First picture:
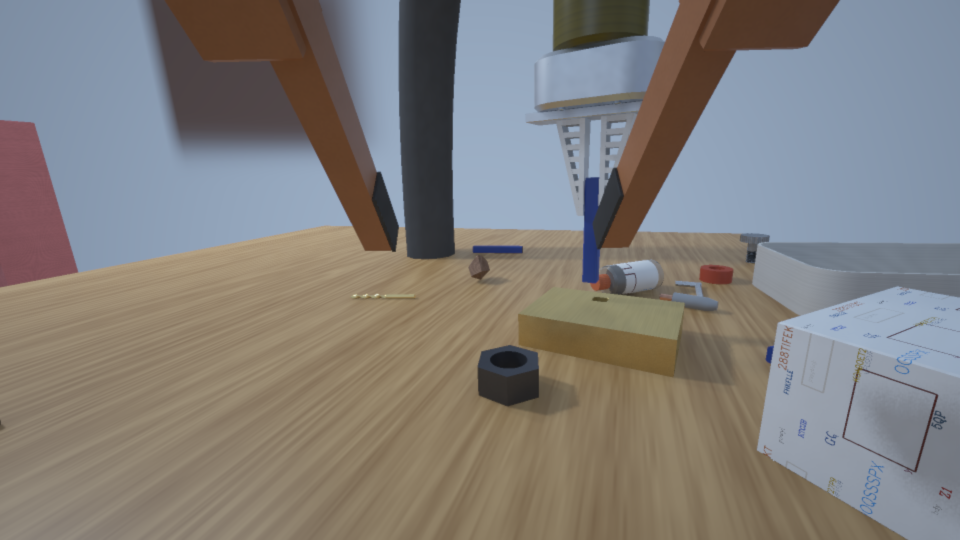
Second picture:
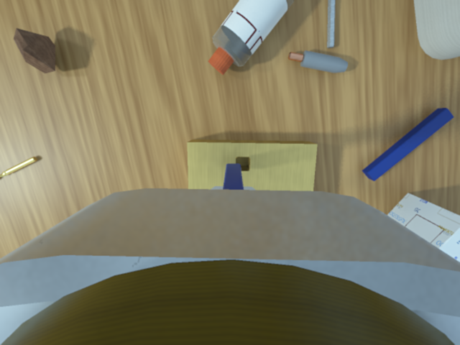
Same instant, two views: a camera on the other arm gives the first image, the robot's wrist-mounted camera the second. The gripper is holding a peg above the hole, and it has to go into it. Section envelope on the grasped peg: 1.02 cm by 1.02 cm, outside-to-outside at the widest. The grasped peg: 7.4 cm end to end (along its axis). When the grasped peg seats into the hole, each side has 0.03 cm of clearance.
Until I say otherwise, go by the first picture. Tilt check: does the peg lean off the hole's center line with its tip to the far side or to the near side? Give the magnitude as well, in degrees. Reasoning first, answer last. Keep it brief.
If it were straight, the peg would be seen about 74° from end-on
It's seen about 73° from end-on
Its tail end leans 74 - 73 = 1° to the near side, so its tip points to the far side
=> Far side, 1°
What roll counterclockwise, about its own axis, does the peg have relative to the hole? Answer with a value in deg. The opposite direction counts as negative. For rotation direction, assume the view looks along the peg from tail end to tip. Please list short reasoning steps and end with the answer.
Across its tip, its midline runs from (583, 280) to (597, 281)
Matched to the hole, that would run from (583, 280) to (597, 281)
So it's rolled about 0°
=> 0
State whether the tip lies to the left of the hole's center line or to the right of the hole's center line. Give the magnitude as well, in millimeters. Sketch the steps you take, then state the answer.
Tip at (590, 281), hole at (600, 299)
Gap along the axis ≈ 13.6 mm
Pushed straight in, it lands at (589, 298)
Its miss has a component of 10.5 px left
Scale that way ≈ 1.42 px/mm
Offset = 10.5 / 1.42 = 7.4 mm
=> Left, 7.4 mm
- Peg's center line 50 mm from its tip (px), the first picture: (592, 212)
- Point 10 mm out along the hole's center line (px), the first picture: (600, 286)
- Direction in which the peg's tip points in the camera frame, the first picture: [0.04, 0.97, 0.26]
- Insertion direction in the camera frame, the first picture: [0.03, 0.97, 0.24]
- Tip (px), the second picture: (233, 170)
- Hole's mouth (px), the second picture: (242, 164)
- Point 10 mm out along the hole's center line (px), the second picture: (243, 166)
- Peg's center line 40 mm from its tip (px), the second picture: (233, 187)
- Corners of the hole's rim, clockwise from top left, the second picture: (235, 156), (250, 157), (249, 171), (235, 170)
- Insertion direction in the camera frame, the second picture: [0.02, -0.22, 0.98]
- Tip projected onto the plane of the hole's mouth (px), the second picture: (233, 166)
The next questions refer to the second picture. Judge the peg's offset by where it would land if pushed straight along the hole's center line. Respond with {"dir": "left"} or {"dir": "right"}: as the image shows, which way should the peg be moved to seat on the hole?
{"dir": "right"}
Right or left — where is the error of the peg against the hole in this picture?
Left
